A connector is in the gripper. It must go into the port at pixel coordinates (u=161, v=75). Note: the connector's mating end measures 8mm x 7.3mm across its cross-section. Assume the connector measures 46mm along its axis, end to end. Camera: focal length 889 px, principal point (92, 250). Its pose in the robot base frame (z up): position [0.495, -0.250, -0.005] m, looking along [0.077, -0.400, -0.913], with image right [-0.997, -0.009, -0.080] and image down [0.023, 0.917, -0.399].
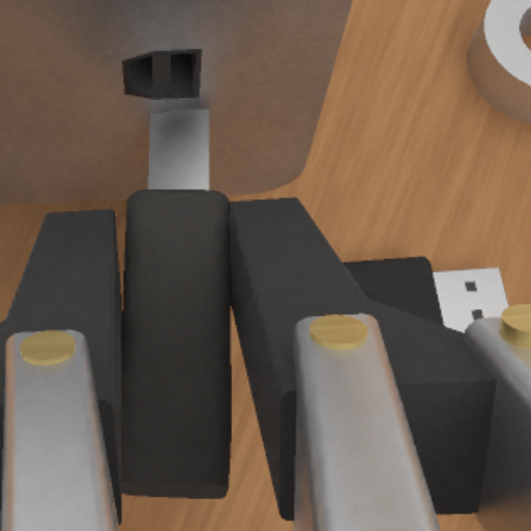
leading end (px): (179, 124)
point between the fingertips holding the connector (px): (173, 255)
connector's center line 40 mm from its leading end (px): (174, 436)
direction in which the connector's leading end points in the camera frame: [0.05, -0.92, 0.40]
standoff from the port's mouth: 0.0003 m
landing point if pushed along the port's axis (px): (179, 122)

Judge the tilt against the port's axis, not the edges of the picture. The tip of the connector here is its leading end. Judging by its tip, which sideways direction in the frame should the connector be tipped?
Left

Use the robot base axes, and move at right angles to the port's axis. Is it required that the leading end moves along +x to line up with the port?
yes

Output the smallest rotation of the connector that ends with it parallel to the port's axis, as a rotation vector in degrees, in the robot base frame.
[0, 0, 3]

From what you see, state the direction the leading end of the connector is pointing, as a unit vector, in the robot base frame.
[-0.04, -1.00, 0.00]

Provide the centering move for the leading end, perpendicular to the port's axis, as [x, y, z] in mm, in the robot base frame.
[2.1, 0.0, 10.6]

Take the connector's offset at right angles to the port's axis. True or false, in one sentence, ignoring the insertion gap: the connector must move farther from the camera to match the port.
False, it must not move farther from the camera.
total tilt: 3°
